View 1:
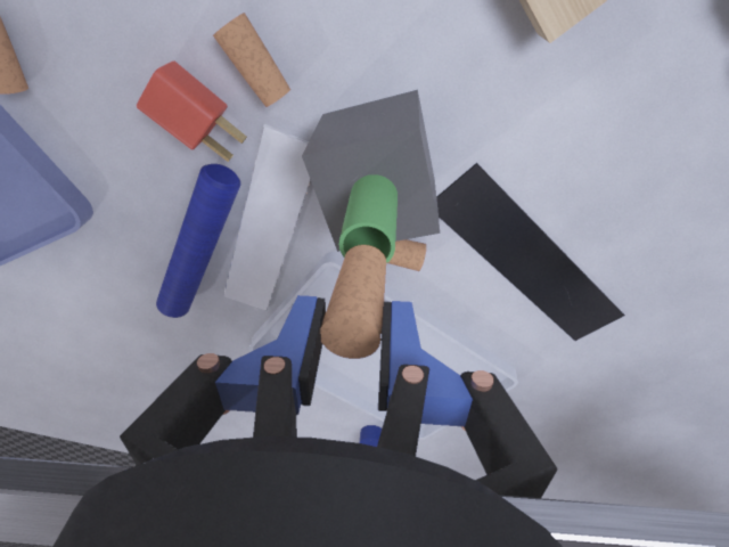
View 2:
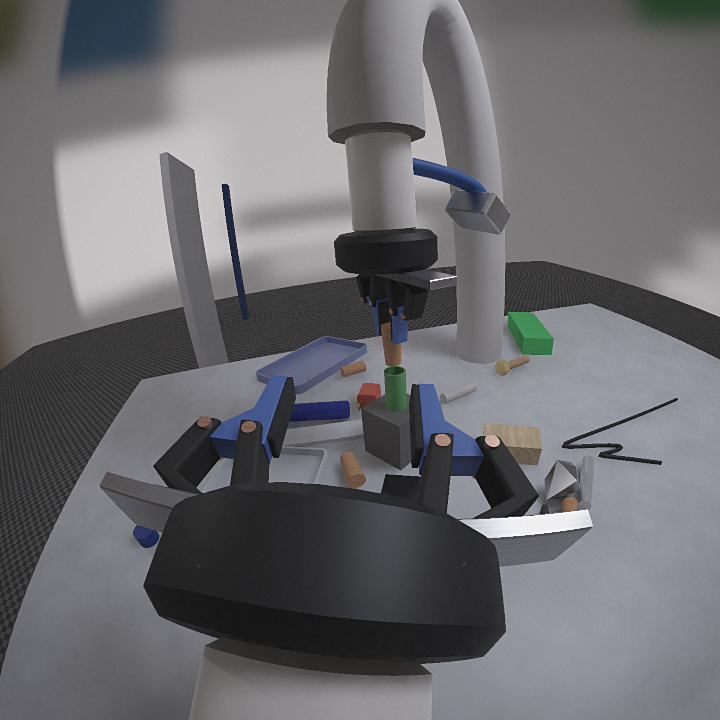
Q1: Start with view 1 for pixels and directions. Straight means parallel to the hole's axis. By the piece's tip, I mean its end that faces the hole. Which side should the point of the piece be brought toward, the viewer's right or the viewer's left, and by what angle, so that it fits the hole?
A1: The viewer's left, 2°
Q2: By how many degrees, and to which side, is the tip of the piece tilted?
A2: 2° to the right
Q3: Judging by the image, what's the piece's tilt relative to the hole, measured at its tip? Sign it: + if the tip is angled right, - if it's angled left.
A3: 2°
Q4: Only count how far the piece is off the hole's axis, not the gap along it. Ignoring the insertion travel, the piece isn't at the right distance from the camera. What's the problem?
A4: It's too far from the camera.
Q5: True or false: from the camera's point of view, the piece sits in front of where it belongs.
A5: False
